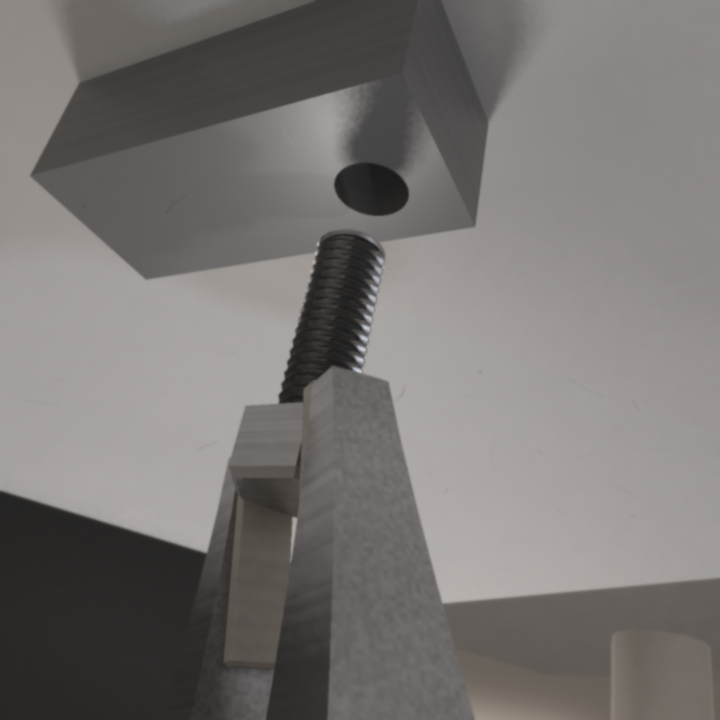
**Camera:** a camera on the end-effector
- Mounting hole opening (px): (371, 190)

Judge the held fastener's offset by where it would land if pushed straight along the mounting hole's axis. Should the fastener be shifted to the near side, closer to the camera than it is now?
Yes

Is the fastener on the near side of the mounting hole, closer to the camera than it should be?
No

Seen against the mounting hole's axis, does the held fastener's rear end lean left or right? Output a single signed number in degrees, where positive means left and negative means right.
0
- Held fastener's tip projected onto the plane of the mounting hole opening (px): (364, 196)
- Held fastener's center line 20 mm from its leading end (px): (323, 373)
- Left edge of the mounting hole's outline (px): (334, 181)
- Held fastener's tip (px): (352, 250)
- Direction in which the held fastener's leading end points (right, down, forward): [0.18, -0.86, 0.47]
